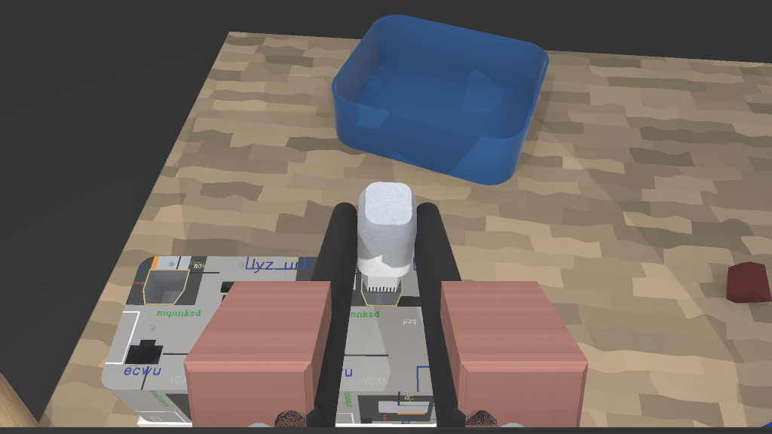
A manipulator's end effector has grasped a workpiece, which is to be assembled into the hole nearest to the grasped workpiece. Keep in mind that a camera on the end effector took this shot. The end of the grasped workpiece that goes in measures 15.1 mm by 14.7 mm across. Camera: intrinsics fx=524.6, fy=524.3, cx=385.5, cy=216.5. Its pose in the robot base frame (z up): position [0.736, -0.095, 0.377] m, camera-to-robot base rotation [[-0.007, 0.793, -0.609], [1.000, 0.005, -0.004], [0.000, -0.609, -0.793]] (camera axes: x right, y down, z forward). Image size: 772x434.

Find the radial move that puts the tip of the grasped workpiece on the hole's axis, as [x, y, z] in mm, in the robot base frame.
[-1.1, 0.0, 0.0]

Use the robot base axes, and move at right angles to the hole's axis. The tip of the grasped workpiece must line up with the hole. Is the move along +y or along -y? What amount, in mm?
0.0 mm

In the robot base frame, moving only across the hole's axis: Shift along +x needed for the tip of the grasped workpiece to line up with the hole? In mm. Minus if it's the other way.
-1.1

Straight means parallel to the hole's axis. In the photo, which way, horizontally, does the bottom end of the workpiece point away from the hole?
Left

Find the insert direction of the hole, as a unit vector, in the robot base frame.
[0.00, 0.00, -1.00]

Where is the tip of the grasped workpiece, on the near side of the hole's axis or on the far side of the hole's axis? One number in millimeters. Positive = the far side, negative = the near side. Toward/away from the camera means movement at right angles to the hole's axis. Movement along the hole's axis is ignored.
-1.1

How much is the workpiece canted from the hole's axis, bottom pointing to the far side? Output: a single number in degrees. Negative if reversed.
+5

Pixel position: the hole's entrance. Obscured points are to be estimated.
(381, 287)

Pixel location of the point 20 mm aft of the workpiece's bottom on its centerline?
(384, 248)

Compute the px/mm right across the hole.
2.5

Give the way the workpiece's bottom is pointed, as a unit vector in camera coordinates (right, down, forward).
[-0.05, 0.54, 0.84]

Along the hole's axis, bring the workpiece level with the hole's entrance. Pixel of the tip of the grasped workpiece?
(381, 290)
